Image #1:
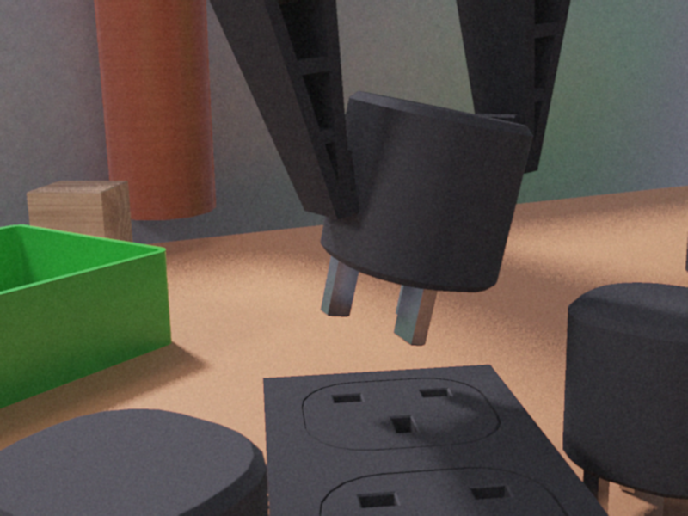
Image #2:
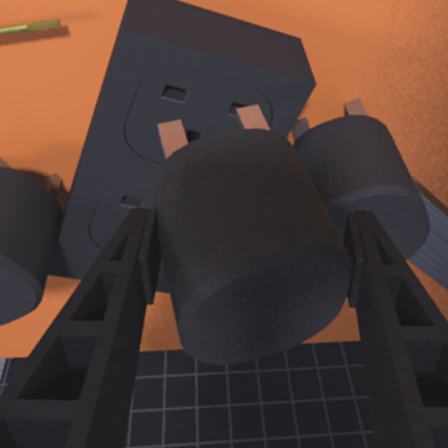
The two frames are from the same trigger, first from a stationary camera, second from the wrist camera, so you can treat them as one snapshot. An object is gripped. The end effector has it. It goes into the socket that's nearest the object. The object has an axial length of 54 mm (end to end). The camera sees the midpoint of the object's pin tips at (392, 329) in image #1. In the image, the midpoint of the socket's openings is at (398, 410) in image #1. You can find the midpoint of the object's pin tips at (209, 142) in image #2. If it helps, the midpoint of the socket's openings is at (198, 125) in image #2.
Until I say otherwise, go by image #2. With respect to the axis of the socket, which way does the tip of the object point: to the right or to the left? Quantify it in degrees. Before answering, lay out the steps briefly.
Tip at (209, 142)
50 mm back along its center line: (265, 299)
If it were straight, that would be at (218, 298)
The difference has a component of 47.5 px to the right
At about 4.62 px/mm, that's 47.5 / 4.62 = 10.3 mm
Its tail end leans asin(10.3 / 50) = 12° that way, so its tip points to the left
Final answer: left, 12°
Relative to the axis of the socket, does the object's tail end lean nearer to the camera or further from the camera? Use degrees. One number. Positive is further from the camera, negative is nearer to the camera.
4
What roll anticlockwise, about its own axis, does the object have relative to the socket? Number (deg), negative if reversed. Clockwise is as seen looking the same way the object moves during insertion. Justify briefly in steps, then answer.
Across its tip, its midline runs from (160, 152) to (256, 132)
Matched to the socket, that would run from (162, 138) to (252, 145)
So it's rolled about 22° anticlockwise
Final answer: 22
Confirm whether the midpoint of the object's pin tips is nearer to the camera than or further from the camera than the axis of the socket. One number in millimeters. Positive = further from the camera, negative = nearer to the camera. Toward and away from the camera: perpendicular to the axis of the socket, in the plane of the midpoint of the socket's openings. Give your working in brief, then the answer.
Image #2: tip at (209, 142), socket at (198, 125)
Image #1: tip at (392, 329), socket at (398, 410)
Let g be the gap along the axis, d the offset away from image #2's camera, and s the offset to the right in image #2
s ≈ 3.1 mm
In image #2 it looks 5.0 mm out along the axis: 0.64 g + 0.77 d - 0.01 s = 5.0
In image #1 it looks 19.3 mm out along the axis: 0.92 g - 0.34 d + 0.21 s = 19.3
Solving: g = 17.4 mm, d = -7.9 mm
Final answer: -7.9
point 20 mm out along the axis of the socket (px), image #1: (398, 330)
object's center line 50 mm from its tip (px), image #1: (437, 124)
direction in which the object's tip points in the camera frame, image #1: [-0.20, 0.96, 0.20]
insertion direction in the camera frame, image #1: [0.02, 0.97, 0.23]
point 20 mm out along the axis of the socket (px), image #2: (200, 168)
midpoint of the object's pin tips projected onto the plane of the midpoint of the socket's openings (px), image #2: (207, 105)
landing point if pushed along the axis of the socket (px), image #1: (392, 397)
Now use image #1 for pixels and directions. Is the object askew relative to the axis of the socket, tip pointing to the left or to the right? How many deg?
left, 12°
